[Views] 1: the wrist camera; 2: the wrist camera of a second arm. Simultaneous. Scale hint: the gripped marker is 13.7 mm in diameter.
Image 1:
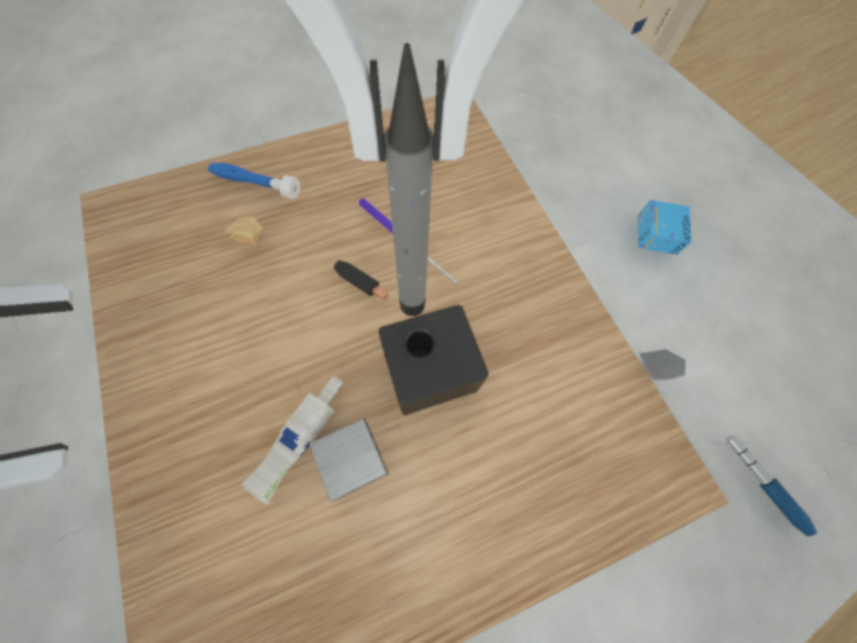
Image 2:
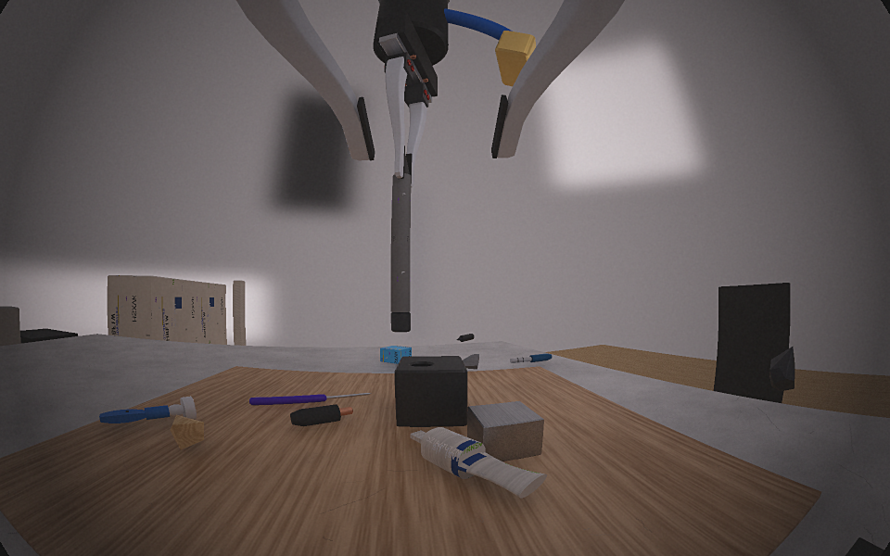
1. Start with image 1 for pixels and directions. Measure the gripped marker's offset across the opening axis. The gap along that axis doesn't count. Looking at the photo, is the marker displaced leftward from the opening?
Yes
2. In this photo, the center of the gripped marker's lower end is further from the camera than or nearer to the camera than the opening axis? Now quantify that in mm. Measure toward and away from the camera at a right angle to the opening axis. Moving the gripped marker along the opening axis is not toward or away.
Further, 13.3 mm
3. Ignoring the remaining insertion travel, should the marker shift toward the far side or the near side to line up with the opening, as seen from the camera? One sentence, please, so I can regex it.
It should shift toward the near side.
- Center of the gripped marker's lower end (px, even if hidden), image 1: [412, 305]
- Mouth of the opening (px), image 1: [420, 343]
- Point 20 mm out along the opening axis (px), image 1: [420, 330]
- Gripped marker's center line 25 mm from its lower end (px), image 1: [412, 283]
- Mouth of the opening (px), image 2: [421, 363]
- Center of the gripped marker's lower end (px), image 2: [400, 331]
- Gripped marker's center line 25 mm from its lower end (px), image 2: [400, 295]
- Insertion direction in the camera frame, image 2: [0.01, 1.00, -0.06]
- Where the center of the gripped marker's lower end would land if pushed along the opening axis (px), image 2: [401, 363]
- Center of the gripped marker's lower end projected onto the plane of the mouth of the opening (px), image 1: [412, 321]
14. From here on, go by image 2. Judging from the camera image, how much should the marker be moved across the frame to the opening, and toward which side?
13.9 mm toward the right
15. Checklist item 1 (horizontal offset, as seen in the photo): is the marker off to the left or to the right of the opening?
Left
